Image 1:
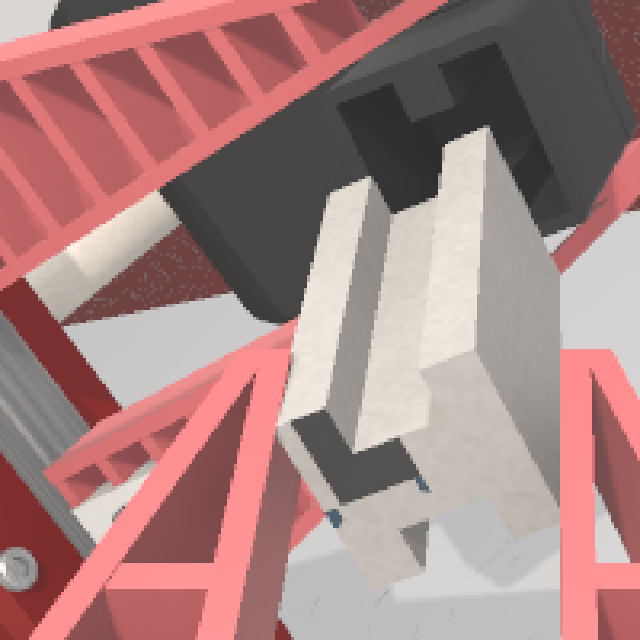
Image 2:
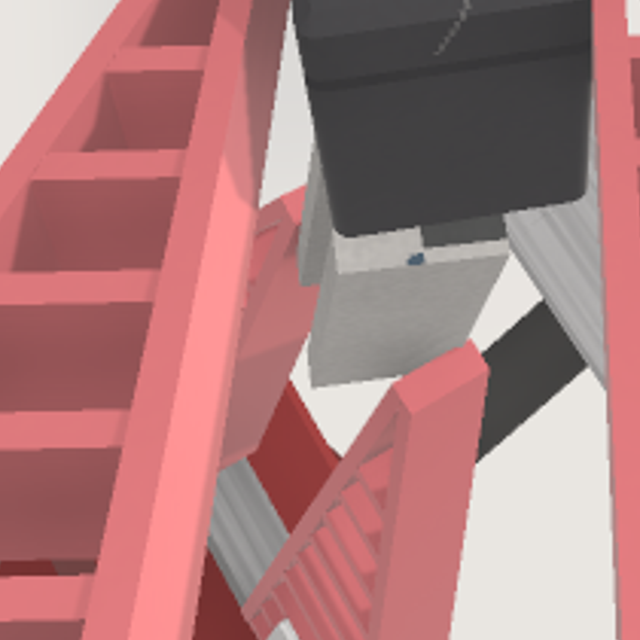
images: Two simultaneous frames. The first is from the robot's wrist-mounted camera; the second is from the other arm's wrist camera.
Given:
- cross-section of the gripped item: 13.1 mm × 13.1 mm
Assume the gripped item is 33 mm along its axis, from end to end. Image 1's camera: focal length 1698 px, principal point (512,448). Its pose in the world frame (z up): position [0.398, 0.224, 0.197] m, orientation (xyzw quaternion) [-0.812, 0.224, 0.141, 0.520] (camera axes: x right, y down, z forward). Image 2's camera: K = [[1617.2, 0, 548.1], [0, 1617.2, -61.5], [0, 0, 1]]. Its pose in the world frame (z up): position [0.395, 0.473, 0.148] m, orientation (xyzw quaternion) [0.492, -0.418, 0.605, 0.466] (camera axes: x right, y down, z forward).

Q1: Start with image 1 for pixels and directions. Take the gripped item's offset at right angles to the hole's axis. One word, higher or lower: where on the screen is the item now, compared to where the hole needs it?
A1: lower

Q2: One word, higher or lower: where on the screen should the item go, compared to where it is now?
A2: higher

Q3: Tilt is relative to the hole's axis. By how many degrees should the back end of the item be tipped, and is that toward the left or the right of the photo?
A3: 13°, toward the left.

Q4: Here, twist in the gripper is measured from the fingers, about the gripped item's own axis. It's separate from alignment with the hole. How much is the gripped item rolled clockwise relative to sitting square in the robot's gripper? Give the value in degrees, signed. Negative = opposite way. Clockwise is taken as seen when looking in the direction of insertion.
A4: -24

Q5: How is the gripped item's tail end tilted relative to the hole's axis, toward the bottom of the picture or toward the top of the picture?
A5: down

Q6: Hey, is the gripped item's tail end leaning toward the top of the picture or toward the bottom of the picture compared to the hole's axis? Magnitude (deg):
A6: down, 3°

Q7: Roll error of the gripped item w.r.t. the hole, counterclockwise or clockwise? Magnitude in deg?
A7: clockwise, 1°
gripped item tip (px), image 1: (445,233)
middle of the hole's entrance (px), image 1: (453,158)
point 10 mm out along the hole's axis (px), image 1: (418,202)
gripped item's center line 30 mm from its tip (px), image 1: (424,446)
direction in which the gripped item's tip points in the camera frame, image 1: [0.01, -0.54, 0.84]
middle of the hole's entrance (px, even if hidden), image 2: (445,112)
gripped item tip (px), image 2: (413,181)
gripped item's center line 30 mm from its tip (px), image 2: (376,299)
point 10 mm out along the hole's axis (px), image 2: (450,184)
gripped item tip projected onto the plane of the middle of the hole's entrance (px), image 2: (404,100)
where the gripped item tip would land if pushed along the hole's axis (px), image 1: (483,182)
